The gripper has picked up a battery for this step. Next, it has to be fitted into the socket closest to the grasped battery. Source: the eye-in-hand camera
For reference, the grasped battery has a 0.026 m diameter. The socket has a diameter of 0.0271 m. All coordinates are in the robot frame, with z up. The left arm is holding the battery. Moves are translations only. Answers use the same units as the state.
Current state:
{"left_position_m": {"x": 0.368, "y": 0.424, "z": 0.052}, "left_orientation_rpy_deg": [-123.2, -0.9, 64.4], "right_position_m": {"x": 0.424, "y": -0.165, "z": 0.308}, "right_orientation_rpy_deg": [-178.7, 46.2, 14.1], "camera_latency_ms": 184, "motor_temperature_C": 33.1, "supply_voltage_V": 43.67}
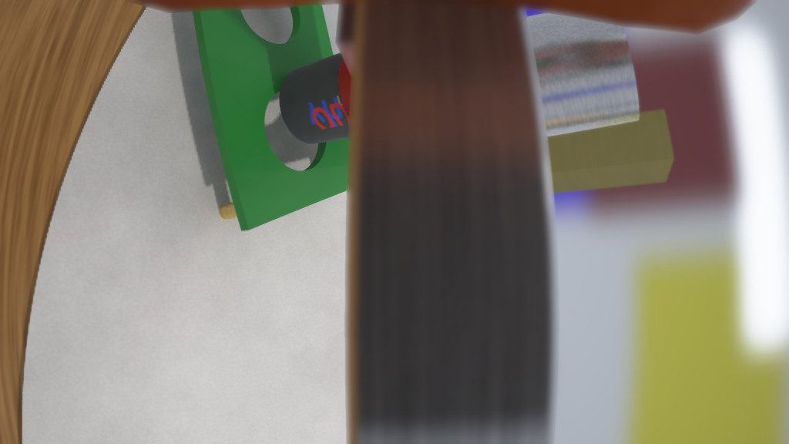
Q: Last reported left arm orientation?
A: [-123.2, -0.9, 64.4]
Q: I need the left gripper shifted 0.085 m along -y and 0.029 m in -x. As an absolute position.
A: {"x": 0.339, "y": 0.339, "z": 0.052}
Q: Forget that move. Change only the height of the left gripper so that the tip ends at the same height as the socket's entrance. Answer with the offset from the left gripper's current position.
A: {"x": 0.000, "y": 0.000, "z": -0.001}
